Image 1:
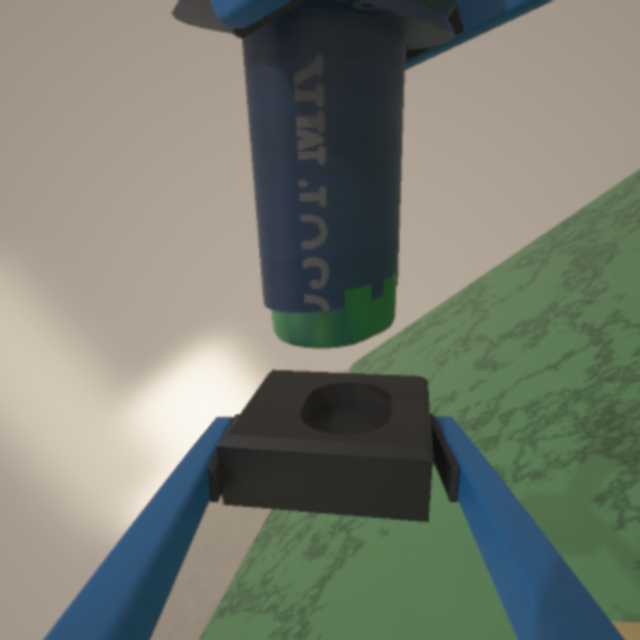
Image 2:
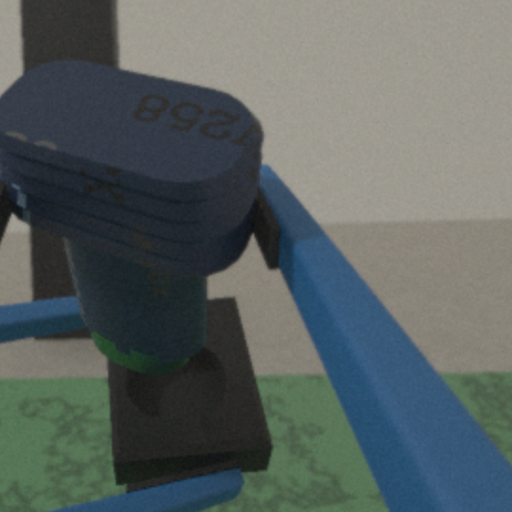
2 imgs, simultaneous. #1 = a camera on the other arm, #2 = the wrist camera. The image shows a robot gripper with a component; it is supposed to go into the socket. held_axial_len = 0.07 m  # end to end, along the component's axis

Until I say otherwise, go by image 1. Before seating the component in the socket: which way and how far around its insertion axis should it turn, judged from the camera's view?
counterclockwise 30°
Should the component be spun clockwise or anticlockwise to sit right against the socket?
anticlockwise
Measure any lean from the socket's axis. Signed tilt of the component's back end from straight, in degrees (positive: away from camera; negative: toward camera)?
-2°
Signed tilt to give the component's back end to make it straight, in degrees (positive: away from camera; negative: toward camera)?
+2°
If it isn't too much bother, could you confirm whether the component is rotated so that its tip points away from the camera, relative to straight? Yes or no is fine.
Yes
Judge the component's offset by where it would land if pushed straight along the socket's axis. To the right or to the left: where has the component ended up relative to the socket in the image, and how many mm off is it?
To the left, 2.4 mm
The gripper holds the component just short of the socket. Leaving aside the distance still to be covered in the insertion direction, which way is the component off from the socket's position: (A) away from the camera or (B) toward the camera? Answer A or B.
B
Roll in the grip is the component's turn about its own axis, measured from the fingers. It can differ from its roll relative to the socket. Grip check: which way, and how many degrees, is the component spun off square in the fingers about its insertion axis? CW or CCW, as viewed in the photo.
CW 27°
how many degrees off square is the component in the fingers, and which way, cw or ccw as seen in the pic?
27° cw
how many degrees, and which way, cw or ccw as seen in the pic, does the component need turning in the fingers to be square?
27° ccw
